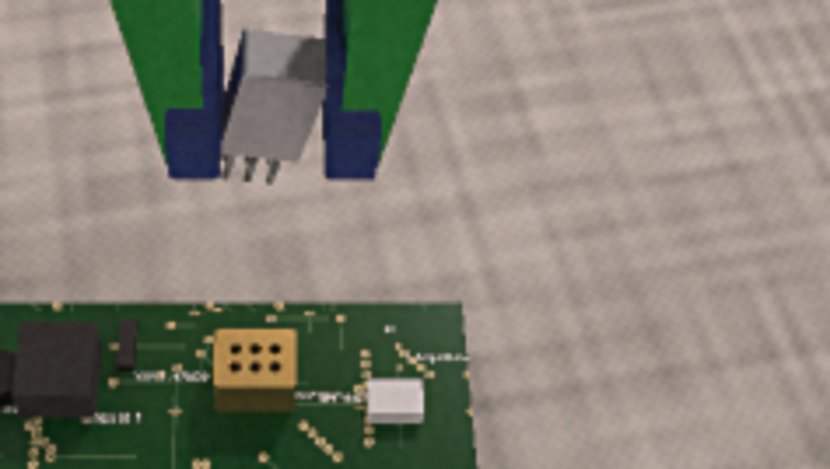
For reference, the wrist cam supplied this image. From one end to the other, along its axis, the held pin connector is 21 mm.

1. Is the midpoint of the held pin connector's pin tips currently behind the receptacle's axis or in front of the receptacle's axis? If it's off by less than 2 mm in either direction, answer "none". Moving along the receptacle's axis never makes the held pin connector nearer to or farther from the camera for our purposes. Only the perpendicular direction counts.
behind
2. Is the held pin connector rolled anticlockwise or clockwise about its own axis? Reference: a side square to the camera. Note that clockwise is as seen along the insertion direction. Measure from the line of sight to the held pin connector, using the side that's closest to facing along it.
anticlockwise
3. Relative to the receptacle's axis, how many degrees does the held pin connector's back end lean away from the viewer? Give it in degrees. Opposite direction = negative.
-2
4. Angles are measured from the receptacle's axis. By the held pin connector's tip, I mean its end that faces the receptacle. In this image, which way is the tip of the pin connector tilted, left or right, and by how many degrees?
Left, 11 degrees
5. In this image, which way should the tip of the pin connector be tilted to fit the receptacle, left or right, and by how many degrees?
Right, 11 degrees
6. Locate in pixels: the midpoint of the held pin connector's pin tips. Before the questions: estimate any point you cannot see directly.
(247, 169)
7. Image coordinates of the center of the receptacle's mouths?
(255, 357)
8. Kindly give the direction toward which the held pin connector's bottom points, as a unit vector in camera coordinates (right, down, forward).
[-0.20, 0.51, 0.83]
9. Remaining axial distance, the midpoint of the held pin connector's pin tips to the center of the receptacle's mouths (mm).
30.0 mm
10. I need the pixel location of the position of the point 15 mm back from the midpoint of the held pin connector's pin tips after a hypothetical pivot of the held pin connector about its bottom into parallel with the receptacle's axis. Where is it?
(245, 86)
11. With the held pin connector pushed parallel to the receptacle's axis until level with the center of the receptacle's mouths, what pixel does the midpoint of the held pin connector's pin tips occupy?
(250, 298)
